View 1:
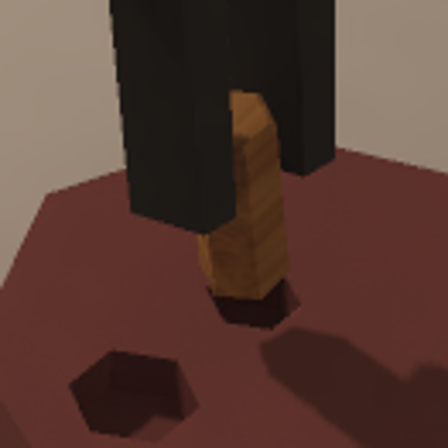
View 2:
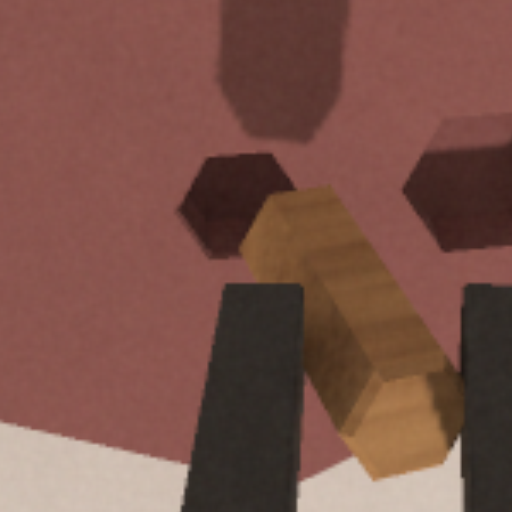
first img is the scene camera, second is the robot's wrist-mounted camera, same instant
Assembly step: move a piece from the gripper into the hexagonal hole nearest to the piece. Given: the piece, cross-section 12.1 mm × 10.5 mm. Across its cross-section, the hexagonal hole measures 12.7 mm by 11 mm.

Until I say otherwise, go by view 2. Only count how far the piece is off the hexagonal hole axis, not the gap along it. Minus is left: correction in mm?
-5 mm
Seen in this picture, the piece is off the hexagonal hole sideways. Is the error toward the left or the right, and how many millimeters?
Toward the right, 5 mm
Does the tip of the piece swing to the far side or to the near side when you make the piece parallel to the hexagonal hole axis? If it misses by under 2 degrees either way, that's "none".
Far side
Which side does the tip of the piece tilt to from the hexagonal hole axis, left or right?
Left
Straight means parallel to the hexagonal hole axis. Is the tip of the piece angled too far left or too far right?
Too far left
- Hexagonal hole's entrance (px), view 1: (254, 296)
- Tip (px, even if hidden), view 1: (244, 270)
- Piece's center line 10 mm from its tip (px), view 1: (239, 223)
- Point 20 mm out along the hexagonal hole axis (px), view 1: (265, 189)
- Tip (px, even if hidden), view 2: (297, 234)
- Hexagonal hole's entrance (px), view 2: (241, 205)
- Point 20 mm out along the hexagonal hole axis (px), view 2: (260, 309)
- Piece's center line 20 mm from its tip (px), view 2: (366, 346)
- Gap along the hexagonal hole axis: 9 mm
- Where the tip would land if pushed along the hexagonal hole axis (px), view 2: (286, 190)
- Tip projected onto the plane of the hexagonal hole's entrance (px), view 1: (240, 318)
